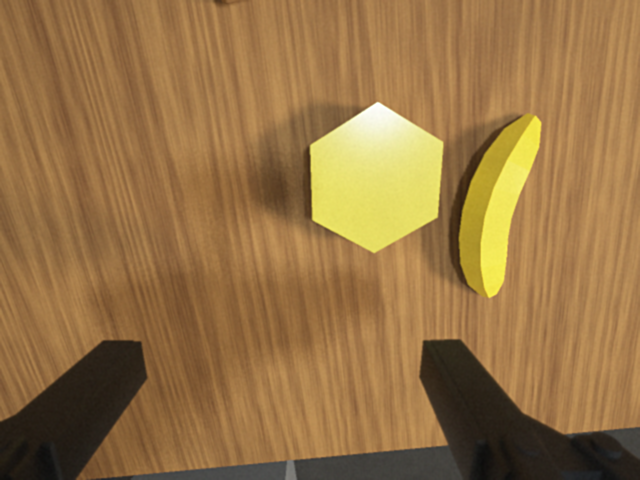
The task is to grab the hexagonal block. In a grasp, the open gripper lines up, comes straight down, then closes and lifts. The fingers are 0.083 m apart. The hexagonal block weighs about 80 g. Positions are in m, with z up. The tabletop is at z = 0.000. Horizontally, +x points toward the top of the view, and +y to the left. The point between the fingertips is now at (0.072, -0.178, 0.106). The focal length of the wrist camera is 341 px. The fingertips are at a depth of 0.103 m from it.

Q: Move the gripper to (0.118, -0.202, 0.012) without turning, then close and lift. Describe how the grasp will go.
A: A finger hits the hexagonal block on the way in.

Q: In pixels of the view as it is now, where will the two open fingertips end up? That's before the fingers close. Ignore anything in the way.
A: (262, 173) and (419, 173)

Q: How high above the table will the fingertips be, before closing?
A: 0.012 m

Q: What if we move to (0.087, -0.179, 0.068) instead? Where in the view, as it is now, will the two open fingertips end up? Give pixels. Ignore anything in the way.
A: (186, 267) and (395, 267)

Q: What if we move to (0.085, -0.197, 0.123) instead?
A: (181, 355) and (520, 354)
